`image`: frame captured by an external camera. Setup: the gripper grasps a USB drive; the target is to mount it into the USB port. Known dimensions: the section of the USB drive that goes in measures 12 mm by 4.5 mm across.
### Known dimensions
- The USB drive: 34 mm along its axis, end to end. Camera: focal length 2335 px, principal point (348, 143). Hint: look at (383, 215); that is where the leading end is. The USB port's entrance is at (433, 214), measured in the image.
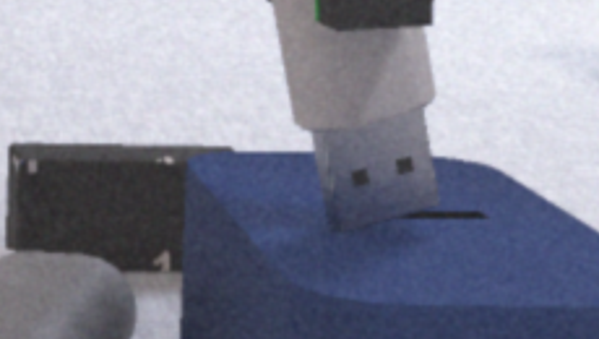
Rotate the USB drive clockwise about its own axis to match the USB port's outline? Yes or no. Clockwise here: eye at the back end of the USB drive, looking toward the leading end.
yes
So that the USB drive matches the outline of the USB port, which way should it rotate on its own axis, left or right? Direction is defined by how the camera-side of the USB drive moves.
left
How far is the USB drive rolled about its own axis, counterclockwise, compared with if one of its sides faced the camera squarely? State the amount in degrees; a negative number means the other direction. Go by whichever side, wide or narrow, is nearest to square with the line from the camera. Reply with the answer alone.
18
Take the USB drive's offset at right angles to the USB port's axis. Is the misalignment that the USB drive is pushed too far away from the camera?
No
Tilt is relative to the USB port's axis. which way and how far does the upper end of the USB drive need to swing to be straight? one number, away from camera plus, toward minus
+8°
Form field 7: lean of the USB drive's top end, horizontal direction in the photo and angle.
Left, 12°
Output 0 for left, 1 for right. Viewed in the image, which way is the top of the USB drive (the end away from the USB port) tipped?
0
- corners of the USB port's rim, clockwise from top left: (375, 209), (480, 211), (492, 219), (385, 218)
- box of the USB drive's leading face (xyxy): [327, 197, 440, 234]
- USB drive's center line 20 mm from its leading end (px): (353, 42)
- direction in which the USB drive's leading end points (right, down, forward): [0.17, 0.95, 0.27]
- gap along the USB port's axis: 2 mm
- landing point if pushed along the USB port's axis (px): (383, 230)
